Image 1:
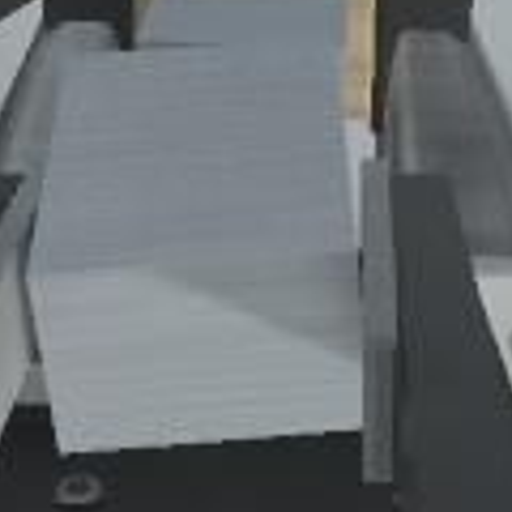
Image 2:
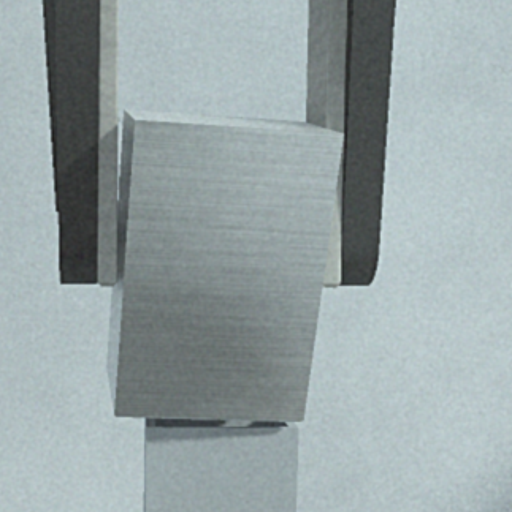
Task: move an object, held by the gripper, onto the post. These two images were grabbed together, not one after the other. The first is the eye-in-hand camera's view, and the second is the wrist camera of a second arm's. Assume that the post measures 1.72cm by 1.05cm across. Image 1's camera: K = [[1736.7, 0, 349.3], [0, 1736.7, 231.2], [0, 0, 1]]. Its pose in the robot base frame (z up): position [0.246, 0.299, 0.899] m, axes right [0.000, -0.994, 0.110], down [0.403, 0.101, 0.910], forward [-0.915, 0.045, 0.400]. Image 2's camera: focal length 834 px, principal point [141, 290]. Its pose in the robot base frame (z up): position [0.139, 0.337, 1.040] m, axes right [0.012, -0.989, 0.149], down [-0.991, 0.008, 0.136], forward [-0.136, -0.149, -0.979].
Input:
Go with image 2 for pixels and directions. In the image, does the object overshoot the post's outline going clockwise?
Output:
No.

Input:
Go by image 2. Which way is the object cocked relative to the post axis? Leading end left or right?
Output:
left

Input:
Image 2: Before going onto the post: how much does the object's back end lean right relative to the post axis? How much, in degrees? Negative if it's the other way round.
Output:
5

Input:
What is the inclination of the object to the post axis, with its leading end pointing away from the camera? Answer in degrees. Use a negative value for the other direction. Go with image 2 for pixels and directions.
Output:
9

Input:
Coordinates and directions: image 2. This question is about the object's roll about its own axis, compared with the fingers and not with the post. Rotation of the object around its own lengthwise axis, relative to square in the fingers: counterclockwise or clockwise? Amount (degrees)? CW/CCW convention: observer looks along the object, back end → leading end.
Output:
counterclockwise, 3 degrees

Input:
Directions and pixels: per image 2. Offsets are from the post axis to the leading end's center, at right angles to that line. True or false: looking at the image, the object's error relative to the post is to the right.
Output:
False
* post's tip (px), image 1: [240, 105]
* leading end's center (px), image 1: [209, 123]
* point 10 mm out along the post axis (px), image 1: [232, 145]
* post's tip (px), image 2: [217, 415]
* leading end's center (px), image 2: [199, 394]
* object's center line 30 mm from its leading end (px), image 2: [225, 137]
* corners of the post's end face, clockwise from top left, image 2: [144, 404], [281, 405], [298, 428], [146, 427]
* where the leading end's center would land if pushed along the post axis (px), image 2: [198, 417]
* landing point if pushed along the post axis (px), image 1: [212, 112]
